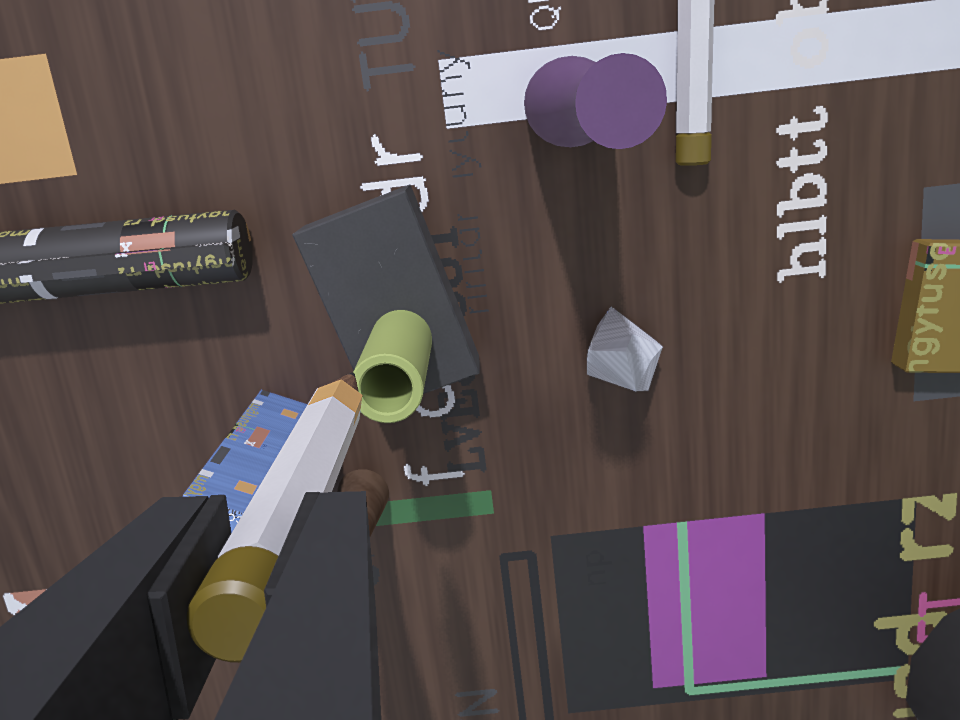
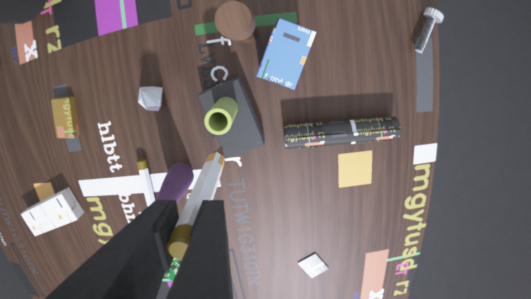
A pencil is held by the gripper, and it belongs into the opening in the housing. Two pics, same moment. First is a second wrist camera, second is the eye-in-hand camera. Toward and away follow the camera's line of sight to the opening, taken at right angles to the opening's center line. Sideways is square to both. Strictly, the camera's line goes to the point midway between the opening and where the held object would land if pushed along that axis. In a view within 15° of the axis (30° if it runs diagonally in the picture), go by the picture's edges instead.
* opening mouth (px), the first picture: (386, 389)
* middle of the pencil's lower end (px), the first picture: (352, 374)
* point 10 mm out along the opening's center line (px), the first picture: (382, 403)
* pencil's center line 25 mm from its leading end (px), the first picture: (335, 410)
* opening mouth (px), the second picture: (217, 121)
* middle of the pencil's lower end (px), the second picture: (221, 147)
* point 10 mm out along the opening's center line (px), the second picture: (215, 125)
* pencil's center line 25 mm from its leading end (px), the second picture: (214, 163)
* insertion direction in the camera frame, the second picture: [0.00, -0.34, 0.94]
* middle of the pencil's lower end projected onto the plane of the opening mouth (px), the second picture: (225, 137)
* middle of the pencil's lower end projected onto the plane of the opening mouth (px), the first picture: (364, 347)
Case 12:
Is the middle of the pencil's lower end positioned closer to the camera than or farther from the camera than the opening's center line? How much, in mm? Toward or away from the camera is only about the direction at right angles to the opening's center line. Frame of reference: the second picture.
7 mm farther
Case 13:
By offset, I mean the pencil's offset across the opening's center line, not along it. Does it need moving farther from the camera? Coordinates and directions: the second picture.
No.
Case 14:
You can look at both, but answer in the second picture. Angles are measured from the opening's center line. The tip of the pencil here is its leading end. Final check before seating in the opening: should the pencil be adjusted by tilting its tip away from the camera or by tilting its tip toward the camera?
It should be adjusted by tilting its tip 2° away from the camera.
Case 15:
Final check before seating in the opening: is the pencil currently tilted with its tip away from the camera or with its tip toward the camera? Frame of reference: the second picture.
It is tilted with its tip 2° toward the camera.
